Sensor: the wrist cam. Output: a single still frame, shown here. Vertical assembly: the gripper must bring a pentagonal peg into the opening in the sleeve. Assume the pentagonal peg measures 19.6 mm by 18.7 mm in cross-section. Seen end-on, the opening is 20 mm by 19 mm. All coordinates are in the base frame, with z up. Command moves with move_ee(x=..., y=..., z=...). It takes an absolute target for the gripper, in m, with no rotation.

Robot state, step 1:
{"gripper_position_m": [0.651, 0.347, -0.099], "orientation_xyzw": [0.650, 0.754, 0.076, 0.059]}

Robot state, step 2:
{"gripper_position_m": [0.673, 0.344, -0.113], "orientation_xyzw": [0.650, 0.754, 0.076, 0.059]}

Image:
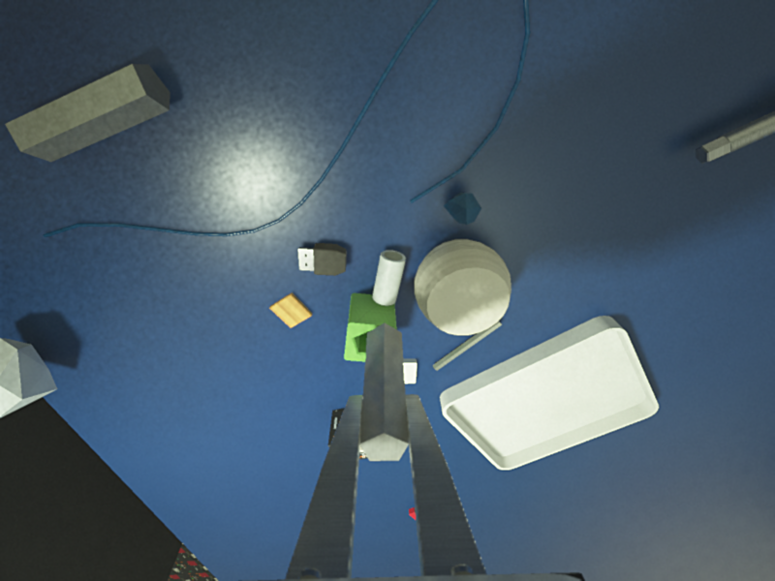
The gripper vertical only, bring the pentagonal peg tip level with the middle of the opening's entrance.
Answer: move_ee(x=0.673, y=0.344, z=-0.120)

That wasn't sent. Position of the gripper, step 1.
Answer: [0.651, 0.347, -0.099]
